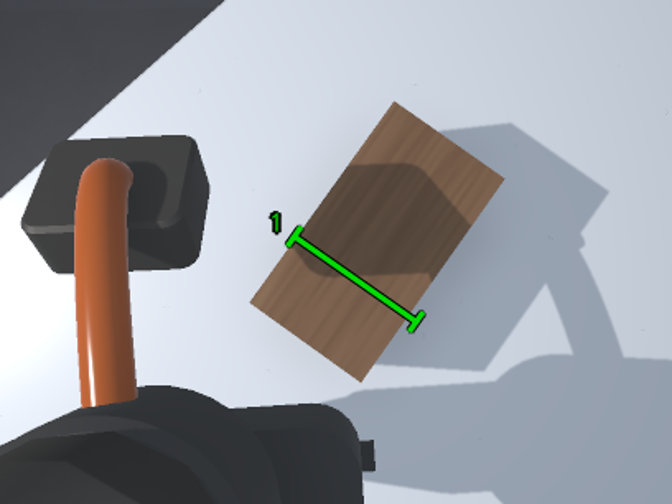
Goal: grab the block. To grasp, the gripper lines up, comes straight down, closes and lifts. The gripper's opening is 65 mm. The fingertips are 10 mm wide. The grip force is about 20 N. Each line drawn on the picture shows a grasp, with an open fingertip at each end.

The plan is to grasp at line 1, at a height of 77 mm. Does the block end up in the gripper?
No
